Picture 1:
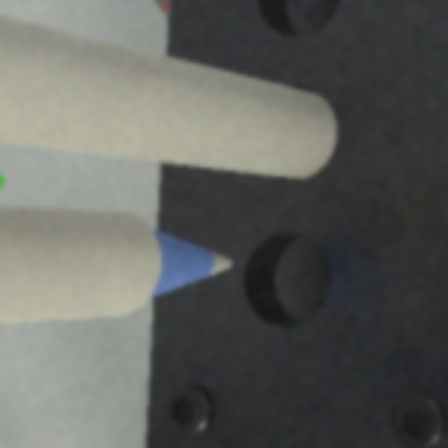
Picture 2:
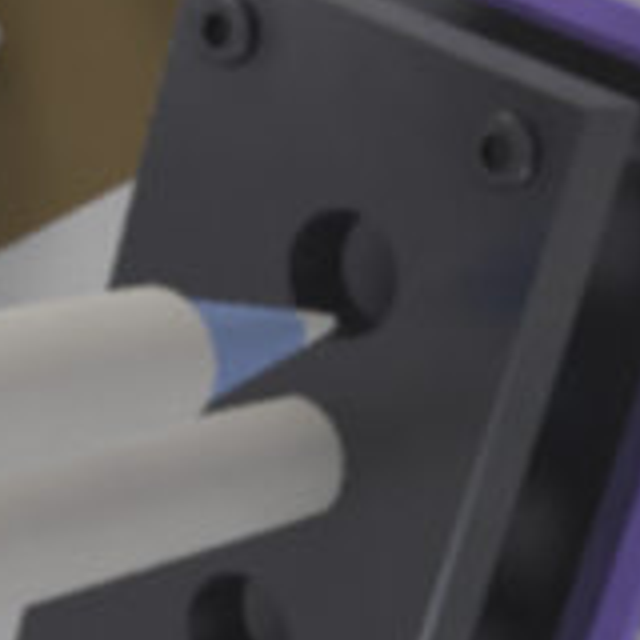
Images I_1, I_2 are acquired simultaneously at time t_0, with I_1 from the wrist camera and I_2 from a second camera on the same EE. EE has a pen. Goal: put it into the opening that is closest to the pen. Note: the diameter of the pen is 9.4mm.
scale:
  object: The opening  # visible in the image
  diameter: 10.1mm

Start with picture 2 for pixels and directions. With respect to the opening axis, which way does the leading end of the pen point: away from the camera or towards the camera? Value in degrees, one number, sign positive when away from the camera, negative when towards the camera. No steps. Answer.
+2
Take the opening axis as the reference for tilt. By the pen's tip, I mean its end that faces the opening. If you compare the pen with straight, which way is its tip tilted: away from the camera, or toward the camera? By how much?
Away from the camera, 2 degrees
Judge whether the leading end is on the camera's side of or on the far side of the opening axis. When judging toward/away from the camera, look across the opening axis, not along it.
Camera's side
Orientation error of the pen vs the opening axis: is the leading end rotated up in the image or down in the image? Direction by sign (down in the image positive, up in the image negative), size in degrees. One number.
-1
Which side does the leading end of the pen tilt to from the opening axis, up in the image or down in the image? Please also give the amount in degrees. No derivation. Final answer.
Up, 1°
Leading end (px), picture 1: (227, 263)
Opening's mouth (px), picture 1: (287, 279)
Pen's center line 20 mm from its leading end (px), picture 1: (115, 263)
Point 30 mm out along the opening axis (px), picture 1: (136, 284)
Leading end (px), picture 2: (329, 322)
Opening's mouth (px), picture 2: (342, 274)
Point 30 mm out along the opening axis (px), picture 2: (66, 314)
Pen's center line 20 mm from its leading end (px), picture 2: (155, 359)
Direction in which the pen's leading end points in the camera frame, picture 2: [0.40, -0.12, 0.91]
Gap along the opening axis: 6.1 mm
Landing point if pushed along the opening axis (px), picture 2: (376, 314)
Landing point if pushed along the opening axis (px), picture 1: (254, 263)
